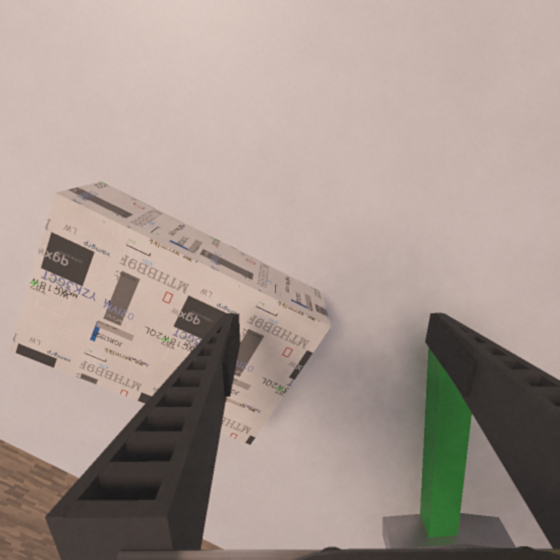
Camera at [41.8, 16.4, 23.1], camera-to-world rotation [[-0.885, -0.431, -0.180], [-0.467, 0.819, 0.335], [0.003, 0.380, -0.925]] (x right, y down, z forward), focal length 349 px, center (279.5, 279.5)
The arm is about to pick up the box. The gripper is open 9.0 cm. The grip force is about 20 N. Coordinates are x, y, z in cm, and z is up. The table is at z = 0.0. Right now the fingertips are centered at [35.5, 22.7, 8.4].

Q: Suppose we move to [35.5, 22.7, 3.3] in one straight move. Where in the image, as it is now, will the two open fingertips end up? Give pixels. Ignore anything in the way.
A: [248, 285] and [394, 285]

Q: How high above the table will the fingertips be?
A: 3.3 cm

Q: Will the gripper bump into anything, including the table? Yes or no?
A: Yes
